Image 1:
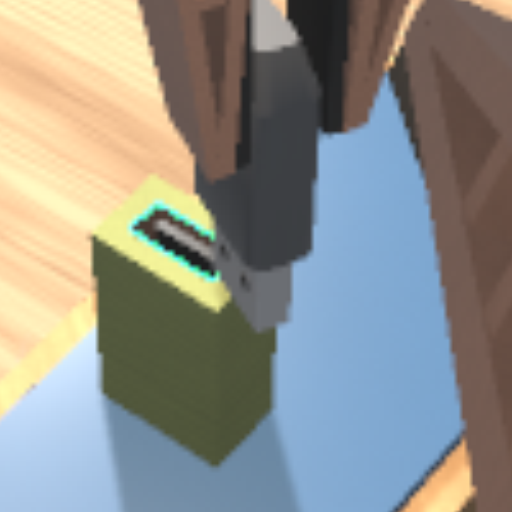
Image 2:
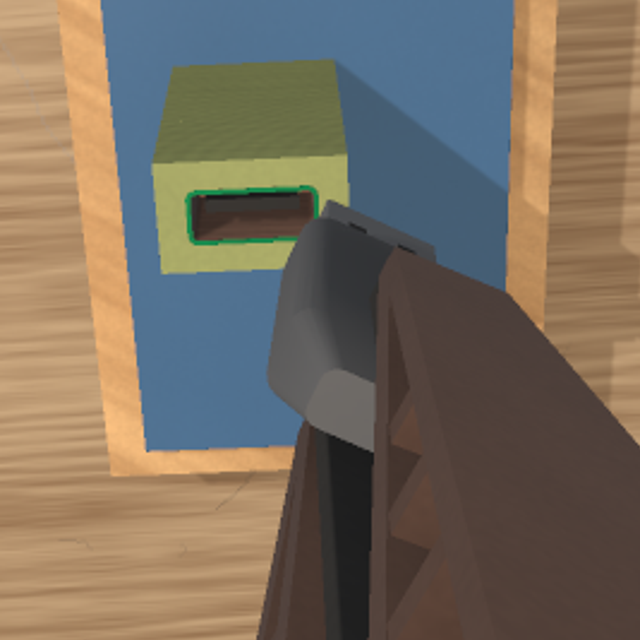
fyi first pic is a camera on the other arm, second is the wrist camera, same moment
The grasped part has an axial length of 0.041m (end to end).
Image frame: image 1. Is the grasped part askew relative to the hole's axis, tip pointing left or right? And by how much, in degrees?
0°
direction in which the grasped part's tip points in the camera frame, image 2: [0.06, -0.37, 0.93]
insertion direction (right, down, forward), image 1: [0.04, 0.59, 0.81]
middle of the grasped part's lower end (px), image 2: (372, 241)
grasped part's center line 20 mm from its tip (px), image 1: (254, 170)
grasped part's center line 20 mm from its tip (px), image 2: (373, 313)
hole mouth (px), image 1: (184, 241)
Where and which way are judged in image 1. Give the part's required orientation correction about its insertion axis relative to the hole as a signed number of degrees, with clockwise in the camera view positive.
-27°
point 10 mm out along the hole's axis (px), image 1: (183, 187)
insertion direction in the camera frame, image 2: [0.00, -0.45, 0.89]
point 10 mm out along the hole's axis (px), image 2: (251, 255)
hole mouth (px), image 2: (252, 215)
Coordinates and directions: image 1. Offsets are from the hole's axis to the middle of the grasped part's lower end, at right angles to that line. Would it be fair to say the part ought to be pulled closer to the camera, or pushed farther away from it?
pushed
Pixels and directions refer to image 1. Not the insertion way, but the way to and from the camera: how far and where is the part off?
9.5 mm too close to the camera
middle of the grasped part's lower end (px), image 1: (250, 294)
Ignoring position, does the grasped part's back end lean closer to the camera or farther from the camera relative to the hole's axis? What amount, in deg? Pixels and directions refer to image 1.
6° farther
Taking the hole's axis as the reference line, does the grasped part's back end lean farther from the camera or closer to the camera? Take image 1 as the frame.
farther
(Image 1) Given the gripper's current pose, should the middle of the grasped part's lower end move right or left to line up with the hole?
left
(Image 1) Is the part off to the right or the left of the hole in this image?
The right
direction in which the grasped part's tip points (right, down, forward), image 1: [0.03, 0.67, 0.74]
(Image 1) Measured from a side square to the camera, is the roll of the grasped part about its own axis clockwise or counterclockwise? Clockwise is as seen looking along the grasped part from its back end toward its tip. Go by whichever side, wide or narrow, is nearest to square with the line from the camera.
counterclockwise
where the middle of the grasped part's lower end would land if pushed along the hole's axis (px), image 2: (371, 234)
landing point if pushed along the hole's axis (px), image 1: (250, 303)
